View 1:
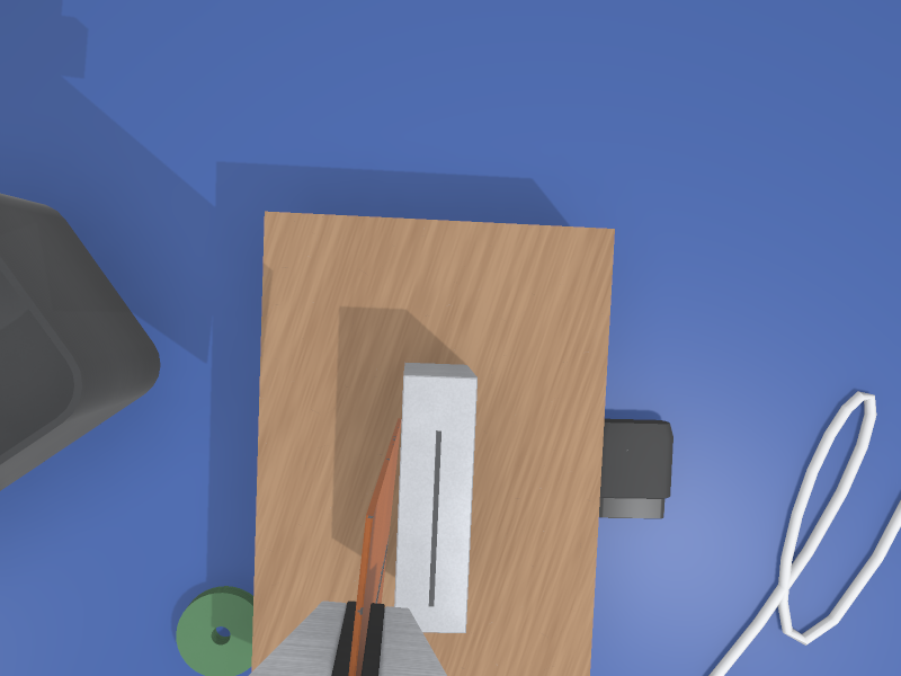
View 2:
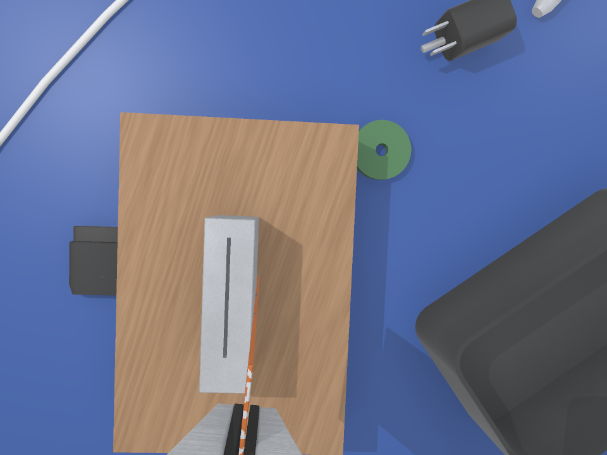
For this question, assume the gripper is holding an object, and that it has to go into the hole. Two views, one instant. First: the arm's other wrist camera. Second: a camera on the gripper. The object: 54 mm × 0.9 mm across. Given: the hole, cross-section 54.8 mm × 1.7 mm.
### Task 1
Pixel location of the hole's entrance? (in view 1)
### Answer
[435, 519]
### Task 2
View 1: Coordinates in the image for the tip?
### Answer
[388, 524]
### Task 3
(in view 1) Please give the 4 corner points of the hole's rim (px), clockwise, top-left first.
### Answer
[436, 432], [441, 432], [434, 604], [428, 604]
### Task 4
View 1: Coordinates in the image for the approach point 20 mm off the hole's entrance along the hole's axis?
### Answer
[437, 542]
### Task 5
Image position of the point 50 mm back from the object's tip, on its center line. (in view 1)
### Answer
[371, 608]
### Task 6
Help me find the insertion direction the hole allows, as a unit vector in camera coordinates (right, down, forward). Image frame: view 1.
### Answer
[-0.05, -0.06, 1.00]
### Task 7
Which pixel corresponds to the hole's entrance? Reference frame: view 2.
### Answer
[226, 298]
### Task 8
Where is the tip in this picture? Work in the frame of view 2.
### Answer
[251, 346]
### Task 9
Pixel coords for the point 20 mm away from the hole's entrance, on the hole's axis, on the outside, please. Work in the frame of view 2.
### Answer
[221, 308]
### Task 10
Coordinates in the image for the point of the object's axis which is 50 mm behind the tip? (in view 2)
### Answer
[244, 411]
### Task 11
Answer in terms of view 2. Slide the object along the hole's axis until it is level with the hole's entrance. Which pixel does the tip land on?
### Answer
[255, 321]
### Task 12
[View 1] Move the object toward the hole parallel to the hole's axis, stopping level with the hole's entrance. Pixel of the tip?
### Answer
[392, 485]
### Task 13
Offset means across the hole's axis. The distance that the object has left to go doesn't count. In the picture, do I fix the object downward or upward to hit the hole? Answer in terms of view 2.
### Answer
Fix it upward in the picture.
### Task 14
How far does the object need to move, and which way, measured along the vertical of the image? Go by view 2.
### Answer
11 mm toward the top
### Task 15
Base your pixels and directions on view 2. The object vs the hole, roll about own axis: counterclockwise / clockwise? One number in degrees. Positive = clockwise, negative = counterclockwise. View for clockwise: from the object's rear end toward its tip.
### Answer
+4.0
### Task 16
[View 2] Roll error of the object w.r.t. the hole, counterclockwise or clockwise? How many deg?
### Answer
clockwise, 4.0°
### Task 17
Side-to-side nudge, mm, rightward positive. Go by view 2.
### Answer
-13 mm
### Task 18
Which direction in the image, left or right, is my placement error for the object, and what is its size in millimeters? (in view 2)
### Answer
Right, 13 mm
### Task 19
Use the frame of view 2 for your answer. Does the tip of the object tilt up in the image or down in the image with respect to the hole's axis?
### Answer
up
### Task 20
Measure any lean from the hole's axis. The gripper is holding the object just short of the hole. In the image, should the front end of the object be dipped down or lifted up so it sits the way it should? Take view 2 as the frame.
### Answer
down
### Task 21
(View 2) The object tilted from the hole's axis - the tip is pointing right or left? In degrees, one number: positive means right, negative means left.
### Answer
-1.5
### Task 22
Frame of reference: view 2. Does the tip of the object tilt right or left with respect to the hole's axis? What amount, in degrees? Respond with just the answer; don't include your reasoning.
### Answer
left, 1.5°
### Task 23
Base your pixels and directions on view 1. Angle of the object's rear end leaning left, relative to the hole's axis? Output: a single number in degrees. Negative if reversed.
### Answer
+1.5
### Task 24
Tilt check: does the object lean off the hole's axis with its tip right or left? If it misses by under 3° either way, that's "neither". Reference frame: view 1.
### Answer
neither
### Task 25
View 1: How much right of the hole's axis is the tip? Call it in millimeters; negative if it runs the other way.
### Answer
-13
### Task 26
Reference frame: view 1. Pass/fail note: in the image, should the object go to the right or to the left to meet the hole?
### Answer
To the right
